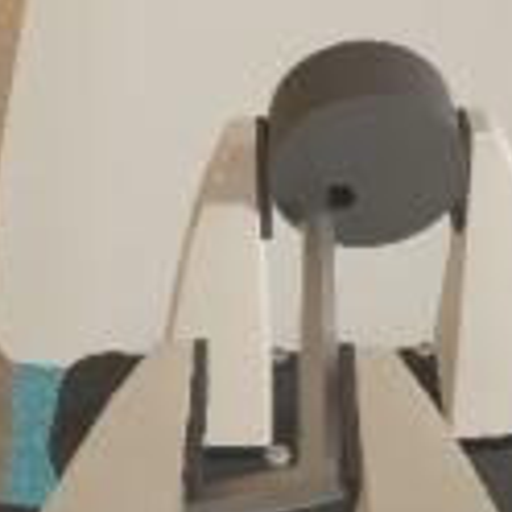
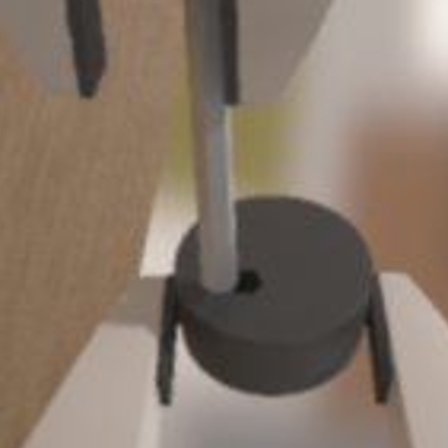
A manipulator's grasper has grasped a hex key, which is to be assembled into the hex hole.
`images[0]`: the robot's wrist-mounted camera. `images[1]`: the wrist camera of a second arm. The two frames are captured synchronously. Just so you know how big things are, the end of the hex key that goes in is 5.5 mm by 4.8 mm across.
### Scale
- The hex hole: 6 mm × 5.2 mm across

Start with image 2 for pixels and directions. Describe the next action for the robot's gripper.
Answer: Tilt the hex key's tail end 8° to the near side, pivoting on its leading end. Turn it 23° clockwise, as seen from its tail end. Shift the hex key 4 mm right and 3 mm to the far side. Then slide it straight in.
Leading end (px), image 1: (316, 222)
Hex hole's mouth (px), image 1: (339, 197)
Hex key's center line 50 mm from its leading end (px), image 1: (319, 451)
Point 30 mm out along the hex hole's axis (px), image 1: (348, 336)
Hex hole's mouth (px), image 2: (245, 281)
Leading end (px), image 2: (220, 283)
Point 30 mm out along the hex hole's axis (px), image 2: (242, 138)
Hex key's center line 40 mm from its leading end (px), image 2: (207, 47)
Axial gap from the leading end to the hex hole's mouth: 3 mm
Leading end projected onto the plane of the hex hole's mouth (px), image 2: (220, 294)
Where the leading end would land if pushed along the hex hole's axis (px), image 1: (316, 210)
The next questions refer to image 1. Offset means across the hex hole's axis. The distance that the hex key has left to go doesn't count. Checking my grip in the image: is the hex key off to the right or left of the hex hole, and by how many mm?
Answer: Left, 4 mm
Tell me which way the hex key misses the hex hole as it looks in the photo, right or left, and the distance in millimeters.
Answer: Left, 4 millimeters
